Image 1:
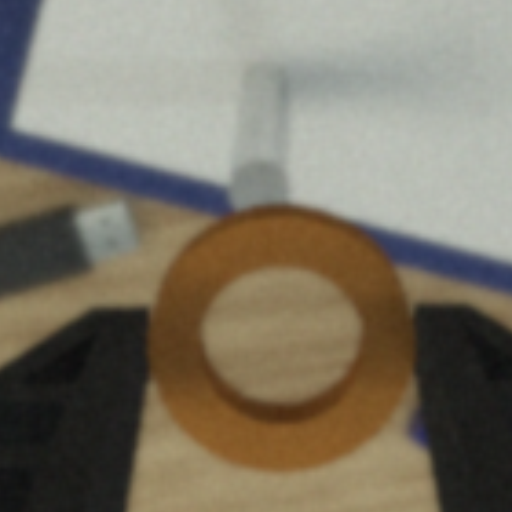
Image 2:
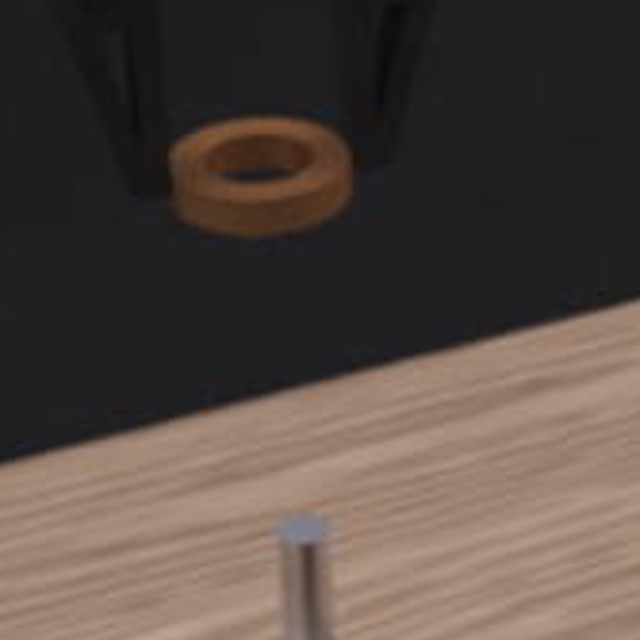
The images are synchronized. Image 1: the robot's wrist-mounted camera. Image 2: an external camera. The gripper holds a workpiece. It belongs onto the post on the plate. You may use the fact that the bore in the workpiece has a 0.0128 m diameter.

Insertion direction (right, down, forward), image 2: [-0.06, 0.87, 0.49]
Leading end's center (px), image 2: (261, 193)
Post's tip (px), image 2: (302, 528)
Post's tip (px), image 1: (259, 189)

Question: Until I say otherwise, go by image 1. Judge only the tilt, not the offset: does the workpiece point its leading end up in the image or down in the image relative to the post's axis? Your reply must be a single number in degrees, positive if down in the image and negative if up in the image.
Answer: 0
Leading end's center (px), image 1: (281, 326)
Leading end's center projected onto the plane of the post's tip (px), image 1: (281, 175)
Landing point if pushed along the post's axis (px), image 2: (285, 539)

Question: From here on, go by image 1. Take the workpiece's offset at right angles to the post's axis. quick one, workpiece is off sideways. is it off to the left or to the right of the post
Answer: to the right

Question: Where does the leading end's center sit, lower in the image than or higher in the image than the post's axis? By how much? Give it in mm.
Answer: Higher, 2 mm

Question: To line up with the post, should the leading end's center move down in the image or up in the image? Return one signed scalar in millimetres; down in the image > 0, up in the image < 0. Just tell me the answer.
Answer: 2
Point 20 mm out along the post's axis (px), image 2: (293, 396)

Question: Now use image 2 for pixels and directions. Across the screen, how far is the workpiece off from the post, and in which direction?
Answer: 2 mm to the left

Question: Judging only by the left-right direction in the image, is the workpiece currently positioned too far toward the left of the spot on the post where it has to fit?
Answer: Yes
